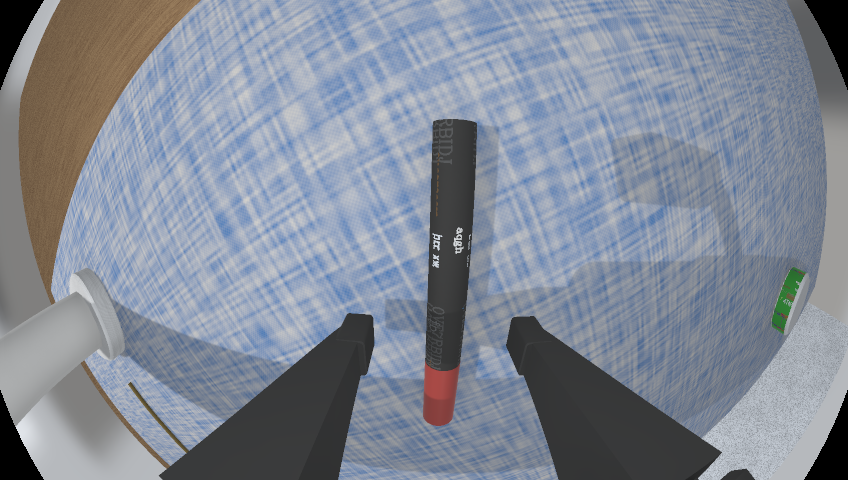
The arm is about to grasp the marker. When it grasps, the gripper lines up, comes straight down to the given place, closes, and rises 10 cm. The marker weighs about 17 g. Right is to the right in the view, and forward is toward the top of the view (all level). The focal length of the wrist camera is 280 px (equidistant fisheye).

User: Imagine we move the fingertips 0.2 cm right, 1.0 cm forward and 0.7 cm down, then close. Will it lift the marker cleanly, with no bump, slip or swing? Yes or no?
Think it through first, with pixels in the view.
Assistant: Open fingertips: (379, 300) and (511, 302)
Their height above the table: 0.8 cm
Way in: clear.
The fingers overlap it by 0.8 cm from their tips.
Width at the pads: 1.5 cm
Once gripped, the pads press on it about 5° from head-on.
Weight: about 17 g
Center of mass: (446, 303), 0.1 cm horizontally from the middle of where it's gripped
The pads can hold that.
Answer: Yes

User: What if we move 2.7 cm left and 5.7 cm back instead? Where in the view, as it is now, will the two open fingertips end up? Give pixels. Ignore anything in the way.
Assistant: (333, 415) and (438, 423)

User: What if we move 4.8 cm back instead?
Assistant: (383, 409) and (493, 409)

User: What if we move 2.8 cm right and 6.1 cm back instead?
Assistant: (440, 424) and (539, 416)
